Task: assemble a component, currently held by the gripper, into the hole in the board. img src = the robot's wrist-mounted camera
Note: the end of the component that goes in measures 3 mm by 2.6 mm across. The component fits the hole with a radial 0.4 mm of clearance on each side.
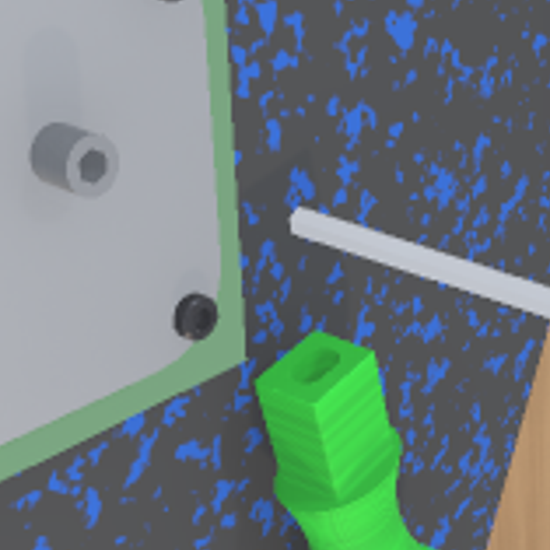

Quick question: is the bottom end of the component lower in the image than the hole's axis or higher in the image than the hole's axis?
higher
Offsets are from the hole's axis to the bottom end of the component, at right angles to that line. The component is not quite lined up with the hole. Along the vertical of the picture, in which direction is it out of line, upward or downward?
Upward
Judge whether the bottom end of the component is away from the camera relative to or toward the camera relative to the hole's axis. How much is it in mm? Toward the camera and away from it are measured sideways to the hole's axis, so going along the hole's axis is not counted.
toward, 2.6 mm
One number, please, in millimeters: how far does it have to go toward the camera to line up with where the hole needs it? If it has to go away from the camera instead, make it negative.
-2.6 mm
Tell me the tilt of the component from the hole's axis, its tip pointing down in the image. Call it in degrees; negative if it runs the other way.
1
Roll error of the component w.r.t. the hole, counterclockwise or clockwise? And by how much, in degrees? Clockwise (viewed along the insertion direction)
Can't tell exactly from this view: probably between 20° clockwise and 15° counterclockwise. A closer look or another angle would help.
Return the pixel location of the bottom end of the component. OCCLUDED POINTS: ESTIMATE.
(298, 220)
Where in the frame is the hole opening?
(93, 166)
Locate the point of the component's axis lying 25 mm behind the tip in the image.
(520, 293)
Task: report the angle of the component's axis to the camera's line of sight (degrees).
53°
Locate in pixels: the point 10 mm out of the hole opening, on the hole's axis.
(171, 194)
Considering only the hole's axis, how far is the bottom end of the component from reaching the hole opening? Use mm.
26.7 mm
